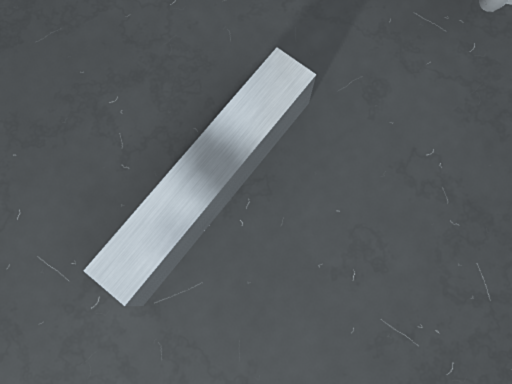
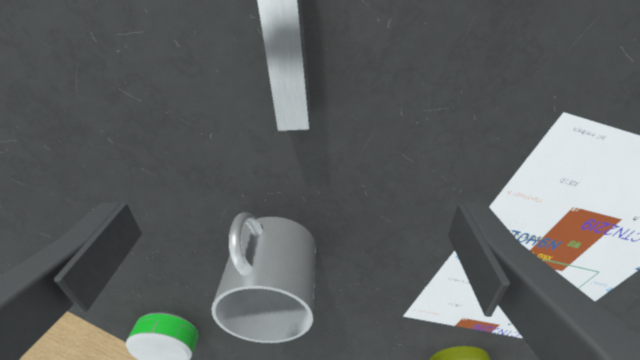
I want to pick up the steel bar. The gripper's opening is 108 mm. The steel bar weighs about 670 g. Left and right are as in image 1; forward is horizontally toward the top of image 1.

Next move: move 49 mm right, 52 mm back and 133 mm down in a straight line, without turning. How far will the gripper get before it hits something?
About 137 mm
